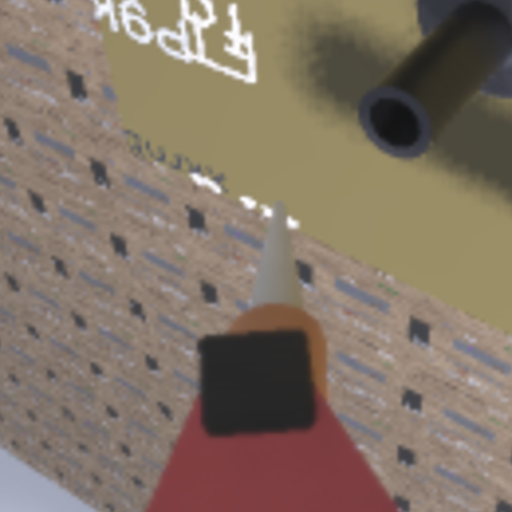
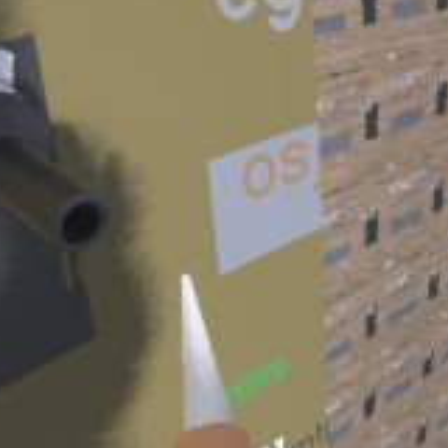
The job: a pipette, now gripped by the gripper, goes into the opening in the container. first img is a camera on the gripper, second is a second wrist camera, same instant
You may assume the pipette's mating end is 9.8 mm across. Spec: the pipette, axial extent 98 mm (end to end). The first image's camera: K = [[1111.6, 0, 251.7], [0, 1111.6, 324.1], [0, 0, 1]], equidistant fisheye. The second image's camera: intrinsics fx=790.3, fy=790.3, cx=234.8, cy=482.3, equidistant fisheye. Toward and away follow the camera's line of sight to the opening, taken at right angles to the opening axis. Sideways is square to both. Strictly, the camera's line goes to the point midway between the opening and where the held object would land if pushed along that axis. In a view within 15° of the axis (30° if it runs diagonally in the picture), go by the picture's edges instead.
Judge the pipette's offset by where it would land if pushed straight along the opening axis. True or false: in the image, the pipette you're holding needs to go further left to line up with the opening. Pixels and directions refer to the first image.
False
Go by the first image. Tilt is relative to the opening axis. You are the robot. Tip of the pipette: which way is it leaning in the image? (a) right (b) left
b
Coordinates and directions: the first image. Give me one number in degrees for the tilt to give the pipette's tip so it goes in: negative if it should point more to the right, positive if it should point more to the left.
-20°
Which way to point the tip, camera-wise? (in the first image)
Toward the camera.
